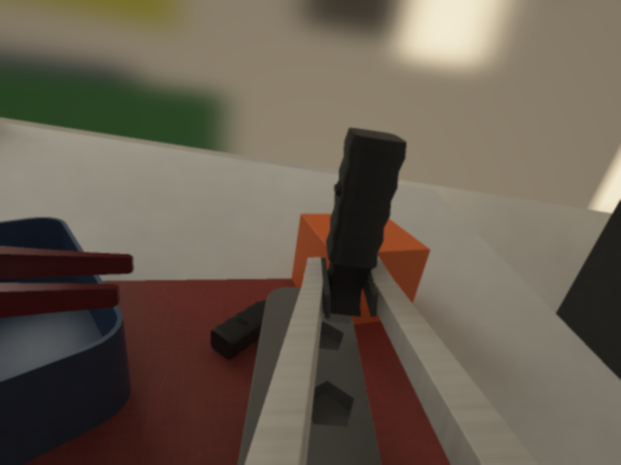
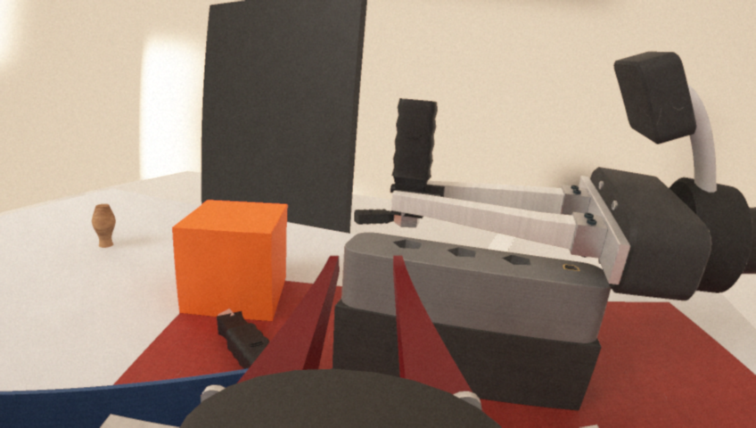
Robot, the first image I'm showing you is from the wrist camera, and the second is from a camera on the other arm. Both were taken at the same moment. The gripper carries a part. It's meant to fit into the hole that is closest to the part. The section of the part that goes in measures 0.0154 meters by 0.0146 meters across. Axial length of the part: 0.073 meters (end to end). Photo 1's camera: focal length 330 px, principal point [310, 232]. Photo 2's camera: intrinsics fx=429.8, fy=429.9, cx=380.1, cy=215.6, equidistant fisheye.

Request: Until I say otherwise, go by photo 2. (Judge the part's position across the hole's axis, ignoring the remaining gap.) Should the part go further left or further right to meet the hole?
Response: right
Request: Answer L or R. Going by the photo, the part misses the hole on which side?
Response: L
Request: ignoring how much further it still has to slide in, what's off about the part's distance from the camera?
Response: it's too far
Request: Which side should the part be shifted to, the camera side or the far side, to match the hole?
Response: The camera side, 4.2 mm.
